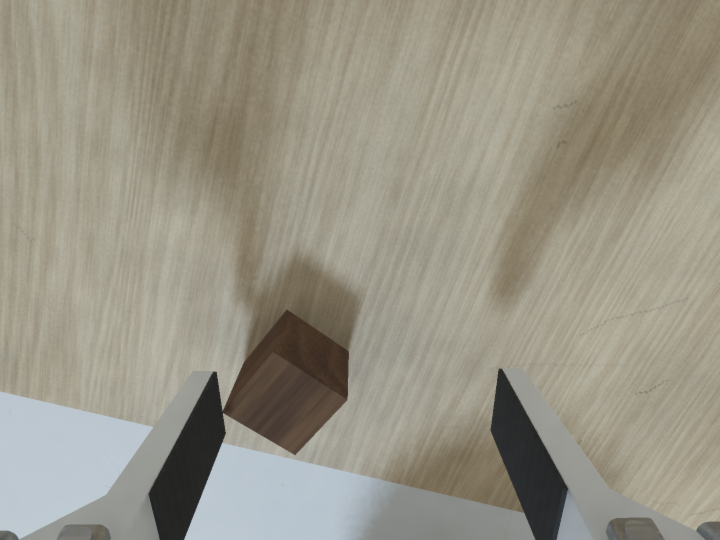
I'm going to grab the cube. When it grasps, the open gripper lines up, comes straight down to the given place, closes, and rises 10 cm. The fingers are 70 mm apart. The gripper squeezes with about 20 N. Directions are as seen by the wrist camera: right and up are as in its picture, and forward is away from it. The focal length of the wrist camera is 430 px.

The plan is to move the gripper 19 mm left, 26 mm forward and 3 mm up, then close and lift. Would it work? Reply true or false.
true

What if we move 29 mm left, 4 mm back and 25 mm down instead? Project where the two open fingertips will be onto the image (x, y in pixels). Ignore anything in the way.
(101, 510) and (383, 506)

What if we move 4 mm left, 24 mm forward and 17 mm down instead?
(233, 434) and (458, 432)

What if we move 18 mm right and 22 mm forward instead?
(301, 381) and (528, 378)
